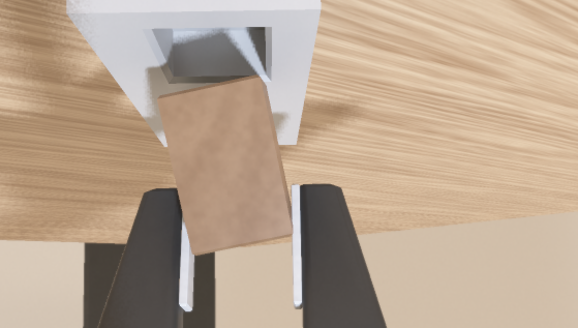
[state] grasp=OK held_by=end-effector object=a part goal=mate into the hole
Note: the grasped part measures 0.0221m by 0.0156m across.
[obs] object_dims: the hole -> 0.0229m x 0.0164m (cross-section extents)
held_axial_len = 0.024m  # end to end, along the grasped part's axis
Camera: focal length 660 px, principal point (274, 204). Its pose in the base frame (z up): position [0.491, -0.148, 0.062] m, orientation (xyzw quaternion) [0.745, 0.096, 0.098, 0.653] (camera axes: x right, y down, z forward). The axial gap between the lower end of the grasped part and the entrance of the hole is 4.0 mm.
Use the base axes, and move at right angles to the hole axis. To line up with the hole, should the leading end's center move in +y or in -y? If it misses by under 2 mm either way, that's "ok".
+y
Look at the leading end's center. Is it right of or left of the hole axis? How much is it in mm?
0 mm
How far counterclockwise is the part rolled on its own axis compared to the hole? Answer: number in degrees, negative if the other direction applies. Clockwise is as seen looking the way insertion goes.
3.6
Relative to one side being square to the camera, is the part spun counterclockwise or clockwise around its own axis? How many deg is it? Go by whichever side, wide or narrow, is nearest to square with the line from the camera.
Counterclockwise, 5.8 deg
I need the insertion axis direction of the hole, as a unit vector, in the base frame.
[0.00, 0.00, -1.00]
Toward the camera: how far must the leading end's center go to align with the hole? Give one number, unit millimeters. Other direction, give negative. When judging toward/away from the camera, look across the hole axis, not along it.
3
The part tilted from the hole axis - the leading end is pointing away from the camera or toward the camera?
Toward
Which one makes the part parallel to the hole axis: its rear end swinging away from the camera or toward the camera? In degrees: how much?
Toward, 13.1 deg
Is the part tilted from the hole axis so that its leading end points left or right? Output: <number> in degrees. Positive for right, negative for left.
-11.8
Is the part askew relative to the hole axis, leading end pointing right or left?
Left
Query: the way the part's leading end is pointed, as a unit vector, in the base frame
[-0.24, 0.18, -0.95]
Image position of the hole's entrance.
(214, 58)
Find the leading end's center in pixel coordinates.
(216, 88)
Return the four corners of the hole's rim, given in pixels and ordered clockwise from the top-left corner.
(149, 31), (265, 29), (266, 80), (173, 81)
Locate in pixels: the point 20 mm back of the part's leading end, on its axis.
(242, 208)
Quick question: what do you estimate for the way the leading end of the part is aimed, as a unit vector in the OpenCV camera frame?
[-0.20, -0.97, -0.12]
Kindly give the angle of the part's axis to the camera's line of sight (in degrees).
85.9 deg
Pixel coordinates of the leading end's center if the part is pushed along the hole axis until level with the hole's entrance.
(216, 64)
